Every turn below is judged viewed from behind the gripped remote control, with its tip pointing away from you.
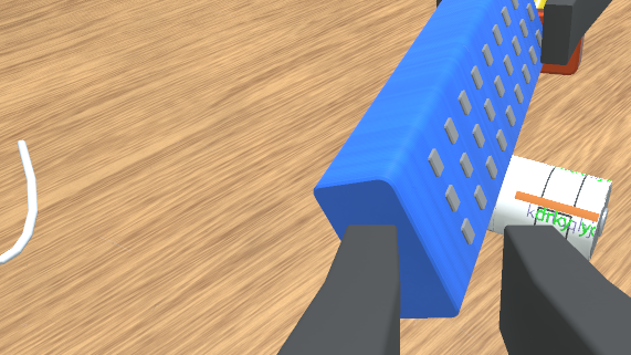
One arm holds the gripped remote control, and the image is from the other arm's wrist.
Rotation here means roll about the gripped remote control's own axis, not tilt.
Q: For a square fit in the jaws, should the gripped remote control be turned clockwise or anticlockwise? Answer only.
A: Anticlockwise
